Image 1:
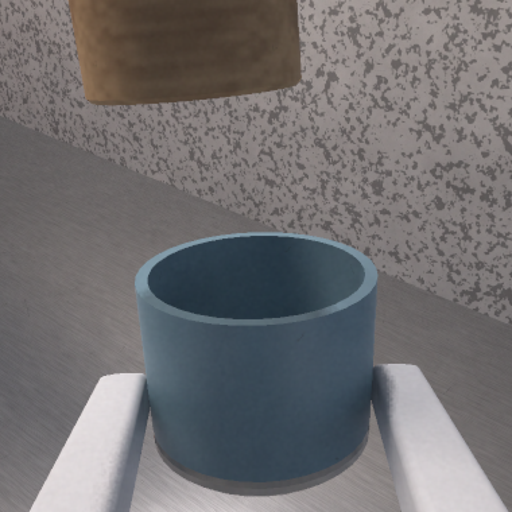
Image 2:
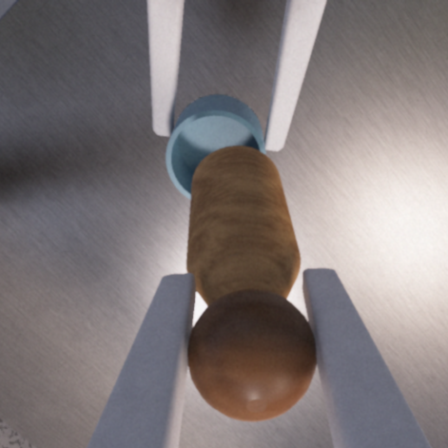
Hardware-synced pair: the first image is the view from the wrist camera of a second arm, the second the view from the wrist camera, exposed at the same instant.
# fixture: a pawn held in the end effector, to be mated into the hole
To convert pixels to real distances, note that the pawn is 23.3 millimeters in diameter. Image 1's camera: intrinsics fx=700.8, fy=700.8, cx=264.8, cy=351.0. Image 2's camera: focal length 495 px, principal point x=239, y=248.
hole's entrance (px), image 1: x=256, y=271
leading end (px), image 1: x=195, y=92
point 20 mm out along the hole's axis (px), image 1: x=250, y=105
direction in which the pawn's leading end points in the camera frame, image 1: [0.08, 0.91, 0.41]
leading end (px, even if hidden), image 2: x=236, y=186
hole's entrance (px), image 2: x=216, y=161
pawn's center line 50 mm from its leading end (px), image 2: x=248, y=314
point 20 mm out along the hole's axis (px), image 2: x=213, y=186
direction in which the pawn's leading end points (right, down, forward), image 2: [-0.05, -0.56, 0.83]
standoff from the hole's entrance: 22 mm
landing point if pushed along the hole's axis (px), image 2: x=236, y=159
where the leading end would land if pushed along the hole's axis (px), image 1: x=208, y=277

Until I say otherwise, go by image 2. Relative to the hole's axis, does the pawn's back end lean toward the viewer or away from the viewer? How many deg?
away, 5 degrees

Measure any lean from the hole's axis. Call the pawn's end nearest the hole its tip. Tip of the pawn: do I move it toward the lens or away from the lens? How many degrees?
Away from the lens, 5°

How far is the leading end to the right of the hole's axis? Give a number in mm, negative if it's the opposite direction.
6

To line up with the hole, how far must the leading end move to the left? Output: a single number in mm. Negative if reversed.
6

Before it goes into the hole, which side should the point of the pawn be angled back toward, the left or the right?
It should be angled back toward the right.

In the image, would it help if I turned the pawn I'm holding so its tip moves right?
Yes

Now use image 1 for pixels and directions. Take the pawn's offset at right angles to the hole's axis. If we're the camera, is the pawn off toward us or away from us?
toward us

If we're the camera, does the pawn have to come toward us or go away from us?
away from us
